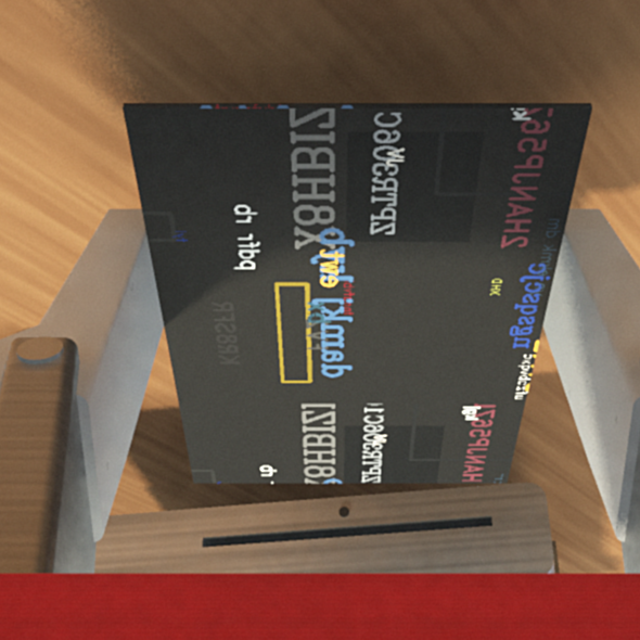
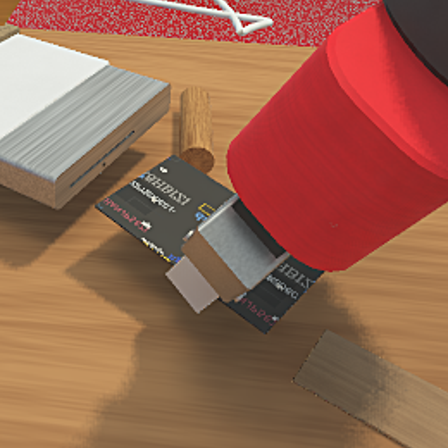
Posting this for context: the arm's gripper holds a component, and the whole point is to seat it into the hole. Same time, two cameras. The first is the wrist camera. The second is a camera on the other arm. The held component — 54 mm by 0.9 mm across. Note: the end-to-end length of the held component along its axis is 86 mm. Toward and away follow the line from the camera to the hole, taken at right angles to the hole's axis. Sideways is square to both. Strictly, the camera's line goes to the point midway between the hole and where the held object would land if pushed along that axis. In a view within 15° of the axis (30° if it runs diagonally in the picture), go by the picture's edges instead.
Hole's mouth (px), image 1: (344, 531)
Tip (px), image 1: (350, 481)
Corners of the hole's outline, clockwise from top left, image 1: (204, 537), (489, 515), (490, 526), (204, 547)
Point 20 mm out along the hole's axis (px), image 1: (324, 490)
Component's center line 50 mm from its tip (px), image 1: (353, 300)
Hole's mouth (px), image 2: (103, 157)
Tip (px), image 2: (135, 178)
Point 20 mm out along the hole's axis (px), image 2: (140, 171)
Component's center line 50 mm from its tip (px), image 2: (226, 241)
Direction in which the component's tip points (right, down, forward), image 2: [-0.72, -0.44, 0.54]
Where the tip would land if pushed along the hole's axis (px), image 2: (98, 164)
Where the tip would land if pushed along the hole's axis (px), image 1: (368, 524)
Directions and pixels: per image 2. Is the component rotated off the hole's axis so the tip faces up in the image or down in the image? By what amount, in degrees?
Up, 11.6°
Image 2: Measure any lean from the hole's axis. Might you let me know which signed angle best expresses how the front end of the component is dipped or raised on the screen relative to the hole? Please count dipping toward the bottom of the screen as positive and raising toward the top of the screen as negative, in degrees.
-11.6°
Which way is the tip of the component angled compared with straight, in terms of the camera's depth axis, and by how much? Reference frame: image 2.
Away from the camera, 3.6°
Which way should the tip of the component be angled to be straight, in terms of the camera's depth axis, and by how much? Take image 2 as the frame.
Toward the camera, 3.6°
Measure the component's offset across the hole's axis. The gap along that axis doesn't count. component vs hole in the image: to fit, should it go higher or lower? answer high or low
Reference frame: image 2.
high
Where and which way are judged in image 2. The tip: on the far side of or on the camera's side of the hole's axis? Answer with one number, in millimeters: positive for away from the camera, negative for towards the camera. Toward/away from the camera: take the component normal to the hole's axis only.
-3
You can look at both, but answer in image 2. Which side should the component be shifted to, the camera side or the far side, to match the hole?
The far side, 3 mm.
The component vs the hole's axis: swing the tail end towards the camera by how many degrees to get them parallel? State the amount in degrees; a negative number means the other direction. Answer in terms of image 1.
2.3
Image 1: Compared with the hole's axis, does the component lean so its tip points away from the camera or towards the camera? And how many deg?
Towards, 2.3°
